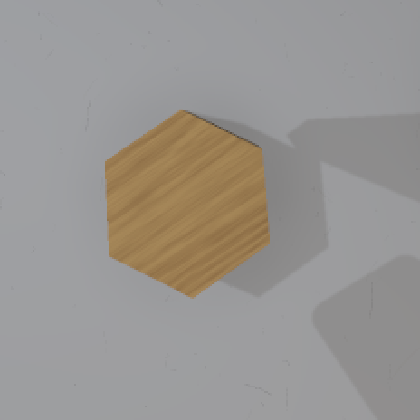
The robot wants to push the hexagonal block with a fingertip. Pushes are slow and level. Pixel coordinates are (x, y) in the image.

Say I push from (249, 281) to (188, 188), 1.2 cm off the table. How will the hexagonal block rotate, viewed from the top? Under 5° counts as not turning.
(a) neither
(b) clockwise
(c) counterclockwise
a
